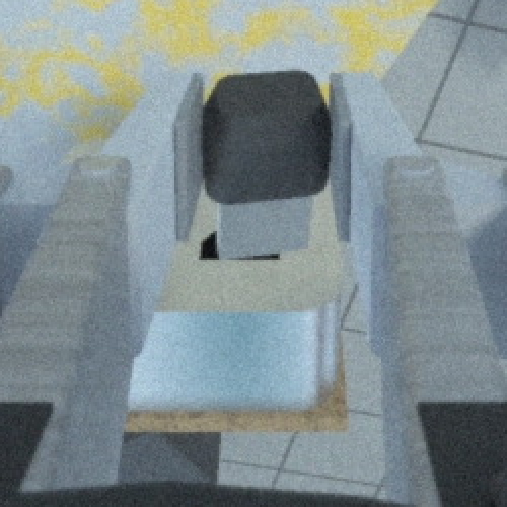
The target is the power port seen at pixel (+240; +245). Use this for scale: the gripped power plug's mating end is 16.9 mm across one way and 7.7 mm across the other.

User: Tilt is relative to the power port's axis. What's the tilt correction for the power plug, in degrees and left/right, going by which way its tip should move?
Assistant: 3° right
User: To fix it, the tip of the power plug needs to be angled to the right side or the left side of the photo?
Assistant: It needs to be angled to the right side.
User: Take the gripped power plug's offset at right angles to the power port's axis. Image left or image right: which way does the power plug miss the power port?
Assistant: Image right
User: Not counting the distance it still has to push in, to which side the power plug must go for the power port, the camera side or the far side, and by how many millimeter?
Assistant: To the far side, 16 mm.
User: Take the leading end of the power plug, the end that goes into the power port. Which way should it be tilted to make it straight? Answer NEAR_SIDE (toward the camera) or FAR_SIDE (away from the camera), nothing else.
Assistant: NEAR_SIDE
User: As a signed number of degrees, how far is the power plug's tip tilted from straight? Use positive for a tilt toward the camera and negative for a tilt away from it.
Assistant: -5°
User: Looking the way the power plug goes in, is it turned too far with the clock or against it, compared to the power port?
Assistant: Against it
